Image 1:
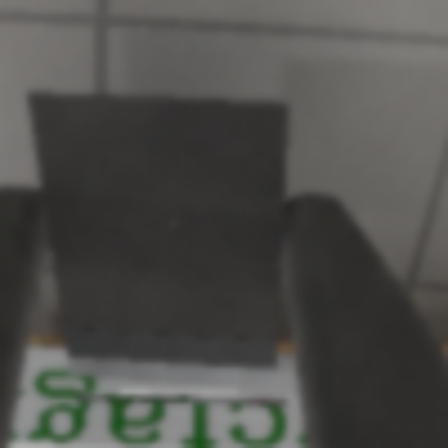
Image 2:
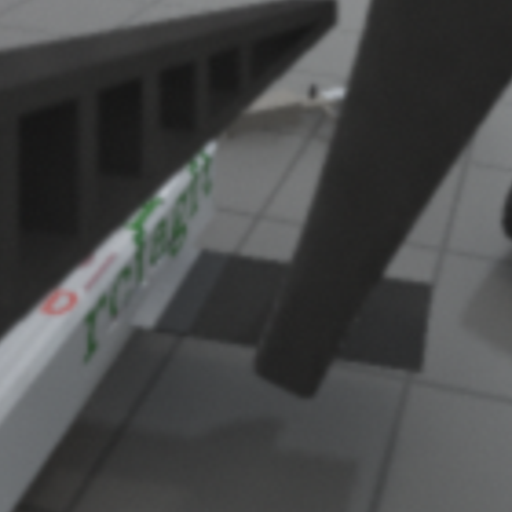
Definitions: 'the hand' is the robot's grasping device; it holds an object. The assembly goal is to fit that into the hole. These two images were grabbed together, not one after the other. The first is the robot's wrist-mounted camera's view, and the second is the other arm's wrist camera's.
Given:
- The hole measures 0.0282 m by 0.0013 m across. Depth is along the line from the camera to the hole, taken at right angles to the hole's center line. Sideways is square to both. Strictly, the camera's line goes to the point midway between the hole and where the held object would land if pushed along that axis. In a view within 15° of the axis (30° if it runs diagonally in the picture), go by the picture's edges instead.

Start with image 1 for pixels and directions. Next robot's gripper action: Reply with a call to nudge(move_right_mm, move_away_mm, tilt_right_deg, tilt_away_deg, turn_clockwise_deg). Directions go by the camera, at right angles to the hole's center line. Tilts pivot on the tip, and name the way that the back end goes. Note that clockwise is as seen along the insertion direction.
nudge(1.8, -1.4, 3, -1, -5)

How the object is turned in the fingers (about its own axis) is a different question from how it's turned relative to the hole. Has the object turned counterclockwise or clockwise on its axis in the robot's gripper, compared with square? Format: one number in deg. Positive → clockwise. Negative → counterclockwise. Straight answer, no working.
5
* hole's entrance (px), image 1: [184, 397]
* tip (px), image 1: [172, 380]
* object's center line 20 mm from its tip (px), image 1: [166, 282]
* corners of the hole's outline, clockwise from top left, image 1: [79, 390], [289, 396], [290, 403], [78, 398]
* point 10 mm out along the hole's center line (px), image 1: [187, 352]
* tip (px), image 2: [157, 283]
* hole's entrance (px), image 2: [144, 279]
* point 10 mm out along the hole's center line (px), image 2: [197, 289]
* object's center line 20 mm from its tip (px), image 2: [265, 299]
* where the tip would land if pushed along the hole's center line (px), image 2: [148, 281]
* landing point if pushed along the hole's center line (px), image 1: [172, 388]
